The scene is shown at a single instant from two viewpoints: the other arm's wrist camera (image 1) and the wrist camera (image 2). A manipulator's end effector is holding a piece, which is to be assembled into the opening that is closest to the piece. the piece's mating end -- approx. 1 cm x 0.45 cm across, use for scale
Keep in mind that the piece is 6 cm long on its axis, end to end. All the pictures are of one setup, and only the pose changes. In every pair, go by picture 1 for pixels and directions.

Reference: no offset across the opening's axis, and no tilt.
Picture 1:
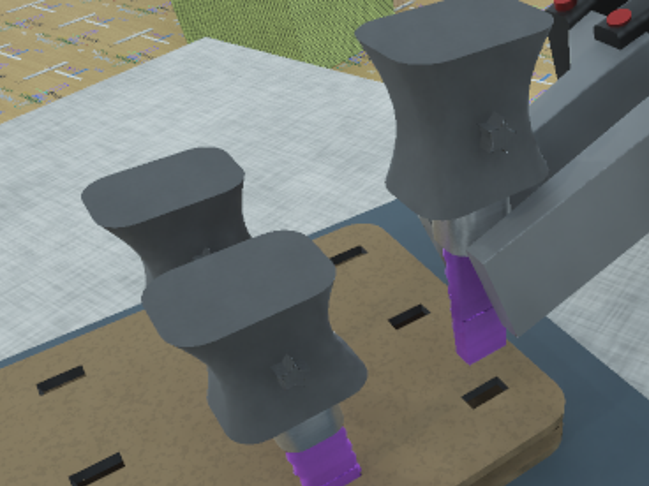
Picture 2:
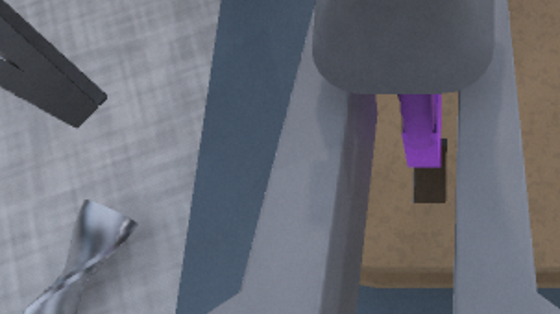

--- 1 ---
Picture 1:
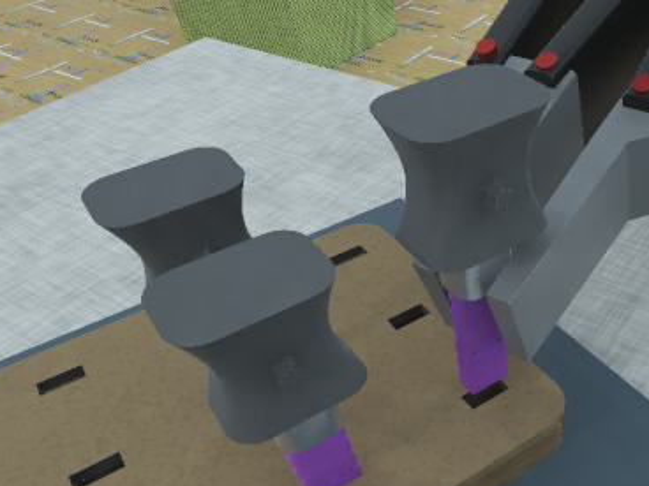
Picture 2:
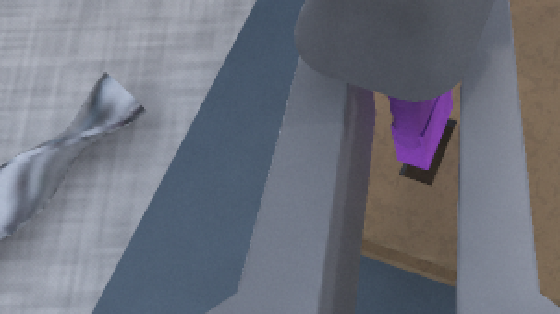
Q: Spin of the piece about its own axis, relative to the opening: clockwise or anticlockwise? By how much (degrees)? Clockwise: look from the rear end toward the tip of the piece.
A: 0°
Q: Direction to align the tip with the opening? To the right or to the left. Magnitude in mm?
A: Left, 0.1 mm
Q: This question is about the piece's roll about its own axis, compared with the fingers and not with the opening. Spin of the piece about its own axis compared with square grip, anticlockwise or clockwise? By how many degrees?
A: Clockwise, 19°
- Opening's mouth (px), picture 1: (485, 392)
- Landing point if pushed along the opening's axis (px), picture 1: (485, 392)
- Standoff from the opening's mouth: 4.5 mm

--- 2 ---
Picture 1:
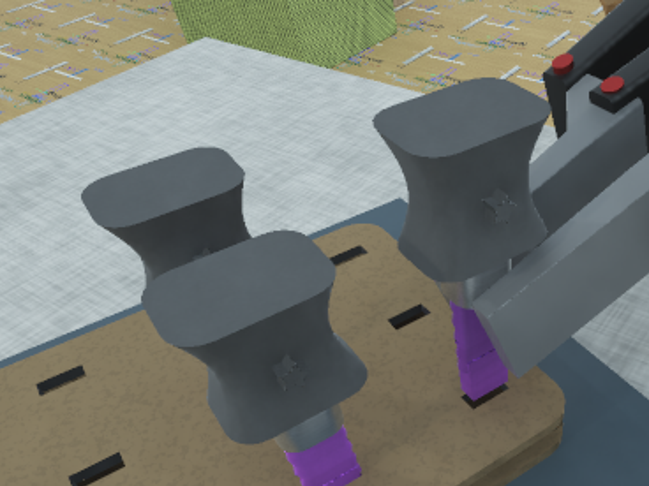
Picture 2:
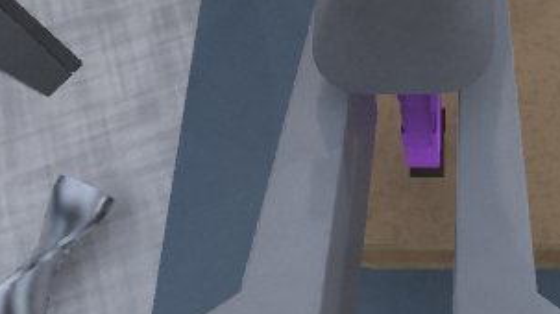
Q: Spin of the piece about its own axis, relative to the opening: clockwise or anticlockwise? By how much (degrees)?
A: 0°
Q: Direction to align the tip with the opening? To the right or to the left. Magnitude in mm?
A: Left, 0.1 mm
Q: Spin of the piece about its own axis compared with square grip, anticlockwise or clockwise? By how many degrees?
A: 0°
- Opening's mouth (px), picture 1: (485, 392)
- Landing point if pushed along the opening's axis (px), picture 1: (485, 393)
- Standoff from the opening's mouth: 2.5 mm
